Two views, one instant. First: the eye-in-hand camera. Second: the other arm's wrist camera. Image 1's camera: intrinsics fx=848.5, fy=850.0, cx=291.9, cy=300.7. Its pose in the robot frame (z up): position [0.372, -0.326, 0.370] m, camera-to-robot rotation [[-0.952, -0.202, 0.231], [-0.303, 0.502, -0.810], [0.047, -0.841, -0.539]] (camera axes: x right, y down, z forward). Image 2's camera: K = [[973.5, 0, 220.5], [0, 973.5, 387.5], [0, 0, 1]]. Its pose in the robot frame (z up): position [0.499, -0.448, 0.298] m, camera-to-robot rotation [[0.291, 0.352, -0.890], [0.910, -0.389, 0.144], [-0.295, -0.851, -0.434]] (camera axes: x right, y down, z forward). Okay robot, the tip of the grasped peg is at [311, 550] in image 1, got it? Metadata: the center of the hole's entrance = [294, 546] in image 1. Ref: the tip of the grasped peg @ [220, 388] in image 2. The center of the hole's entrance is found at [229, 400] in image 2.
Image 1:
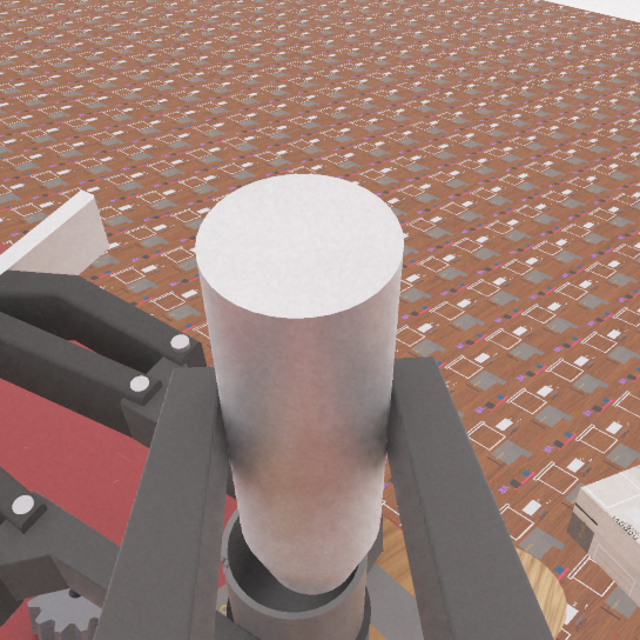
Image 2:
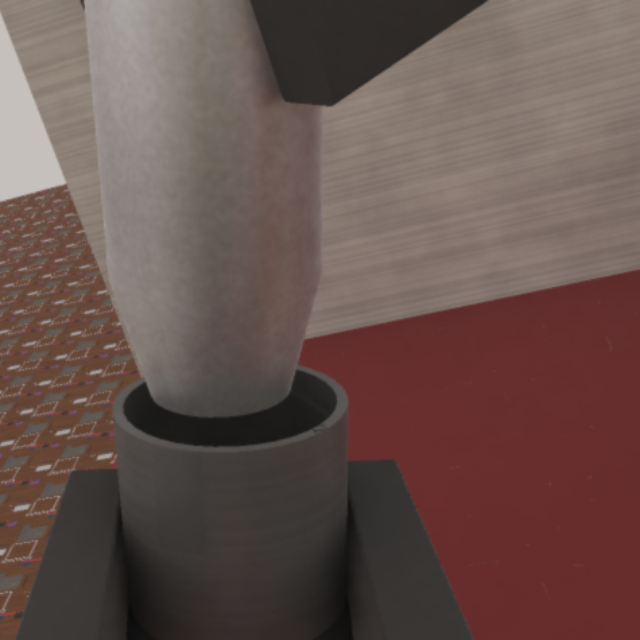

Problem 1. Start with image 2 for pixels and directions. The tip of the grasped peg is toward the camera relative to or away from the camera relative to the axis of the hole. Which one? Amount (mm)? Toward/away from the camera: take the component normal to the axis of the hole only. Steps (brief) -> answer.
Image 2: leading end at [220, 388], hole at [229, 400]
Image 1: leading end at [311, 550], hole at [294, 546]
Let g be the gap along the axis, d the offset away from image 2's camera, and s the offset to the right in image 2
s ≈ -1.0 mm
In image 2 it looks 1.4 mm out along the axis: 0.92 g + 0.39 d = 1.4
In image 1 it looks 3.2 mm across the axis (right is positive): 0.79 d - 0.61 s = 3.2
Solving: g = 0.1 mm, d = 3.3 mm
Final answer: Away, 3.3 mm
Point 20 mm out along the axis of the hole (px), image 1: [290, 491]
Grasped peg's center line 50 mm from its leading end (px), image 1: [305, 388]
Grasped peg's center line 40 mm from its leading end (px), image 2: [204, 32]
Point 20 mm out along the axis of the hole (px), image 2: [222, 230]
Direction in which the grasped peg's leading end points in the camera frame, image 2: [0.04, 0.92, 0.38]
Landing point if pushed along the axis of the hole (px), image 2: [220, 390]
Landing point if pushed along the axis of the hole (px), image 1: [311, 551]
